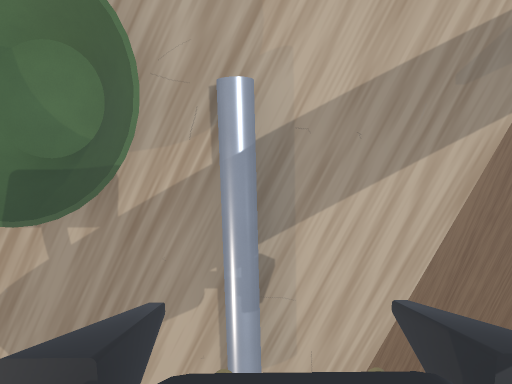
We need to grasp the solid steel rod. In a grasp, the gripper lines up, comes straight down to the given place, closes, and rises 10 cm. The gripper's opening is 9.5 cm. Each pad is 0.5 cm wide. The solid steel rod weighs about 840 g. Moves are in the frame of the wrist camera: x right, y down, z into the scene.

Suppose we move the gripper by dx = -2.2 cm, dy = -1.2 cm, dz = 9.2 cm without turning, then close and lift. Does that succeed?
No.

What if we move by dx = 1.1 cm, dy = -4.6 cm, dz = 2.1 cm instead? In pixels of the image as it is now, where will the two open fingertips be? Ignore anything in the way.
[198, 196] and [396, 194]

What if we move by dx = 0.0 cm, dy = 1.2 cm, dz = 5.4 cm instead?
[189, 298] and [355, 296]

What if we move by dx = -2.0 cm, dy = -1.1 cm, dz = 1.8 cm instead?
[133, 271] and [334, 269]
